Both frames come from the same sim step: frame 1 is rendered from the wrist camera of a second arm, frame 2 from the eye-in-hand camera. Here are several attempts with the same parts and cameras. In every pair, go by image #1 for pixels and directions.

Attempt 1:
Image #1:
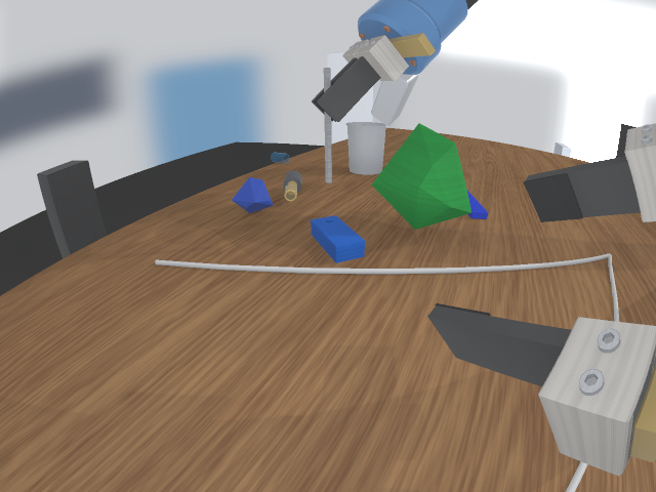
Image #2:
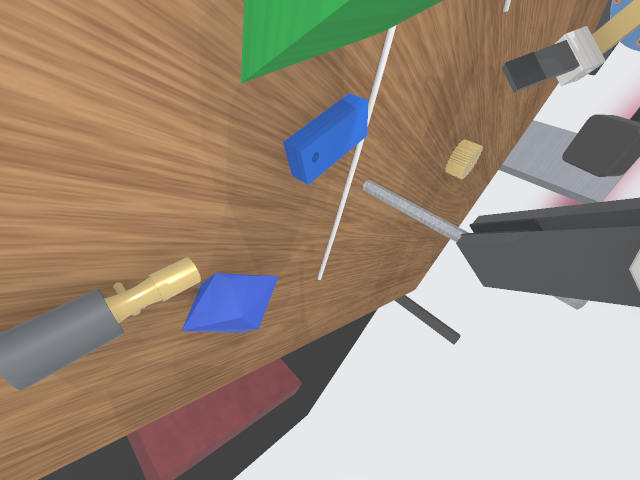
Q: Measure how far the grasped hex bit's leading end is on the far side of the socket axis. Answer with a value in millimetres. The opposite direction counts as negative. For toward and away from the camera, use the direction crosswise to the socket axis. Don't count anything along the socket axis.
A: 0.0
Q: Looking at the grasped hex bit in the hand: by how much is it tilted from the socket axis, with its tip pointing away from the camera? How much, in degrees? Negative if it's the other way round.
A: 0
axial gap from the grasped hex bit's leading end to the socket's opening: 29.9 mm

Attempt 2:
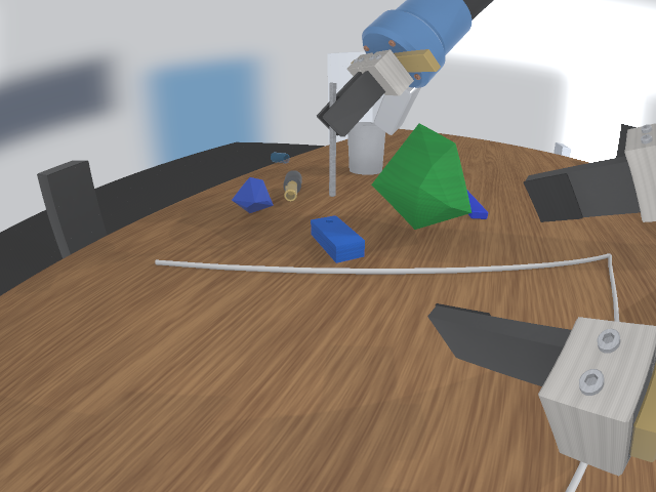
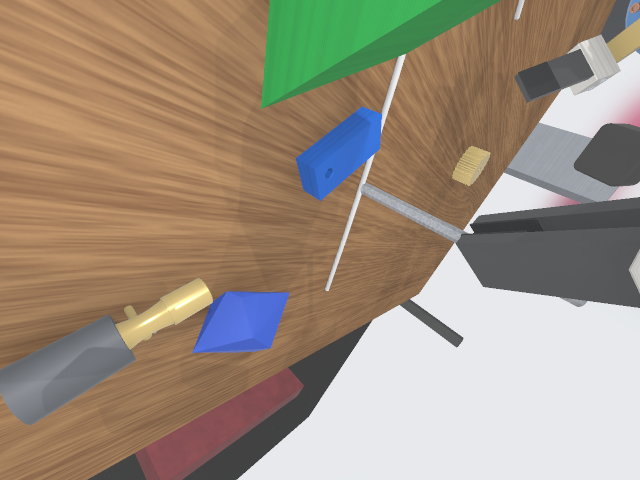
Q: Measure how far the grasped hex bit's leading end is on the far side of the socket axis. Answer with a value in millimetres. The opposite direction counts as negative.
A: 0.5
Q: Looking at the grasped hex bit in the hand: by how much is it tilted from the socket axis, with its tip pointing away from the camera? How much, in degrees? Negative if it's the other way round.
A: 1
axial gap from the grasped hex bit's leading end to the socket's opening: 19.7 mm

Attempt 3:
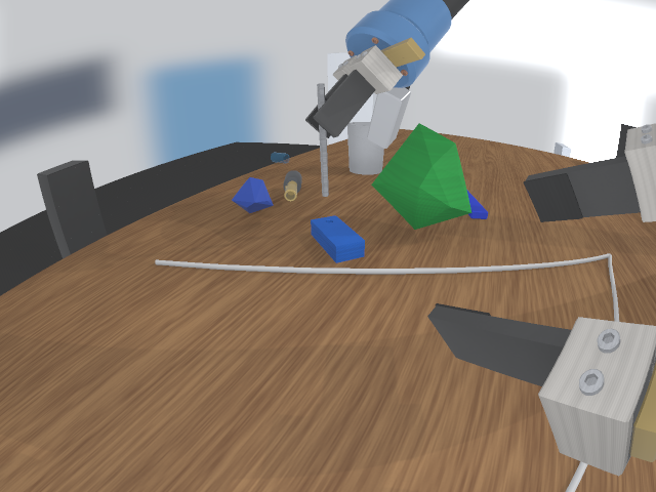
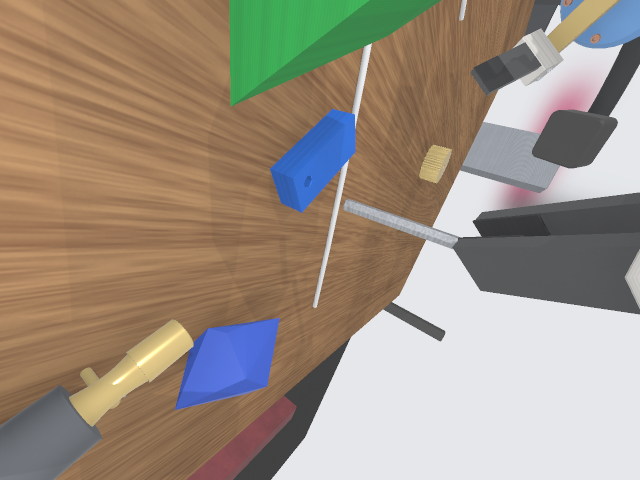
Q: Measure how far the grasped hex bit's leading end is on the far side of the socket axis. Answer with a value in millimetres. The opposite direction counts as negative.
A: 1.2
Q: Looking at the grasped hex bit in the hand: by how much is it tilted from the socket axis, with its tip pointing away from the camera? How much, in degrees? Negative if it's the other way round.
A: 7
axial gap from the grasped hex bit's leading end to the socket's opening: 19.5 mm

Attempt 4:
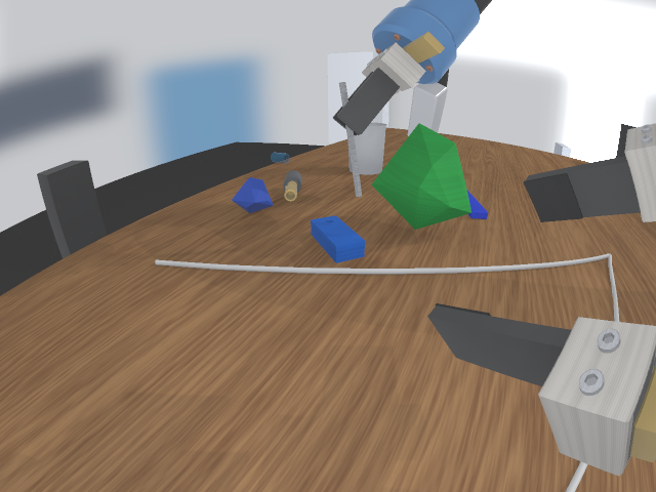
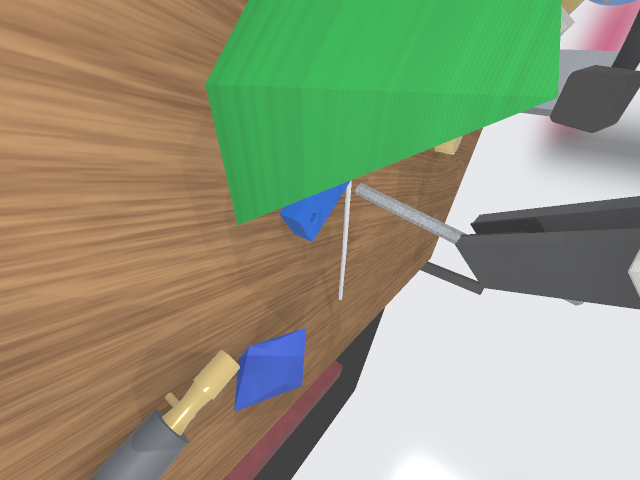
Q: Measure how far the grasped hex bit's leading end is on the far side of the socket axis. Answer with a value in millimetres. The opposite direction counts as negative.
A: -3.4
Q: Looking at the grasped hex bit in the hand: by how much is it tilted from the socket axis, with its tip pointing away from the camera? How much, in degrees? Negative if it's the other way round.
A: -3
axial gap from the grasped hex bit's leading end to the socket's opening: 20.8 mm
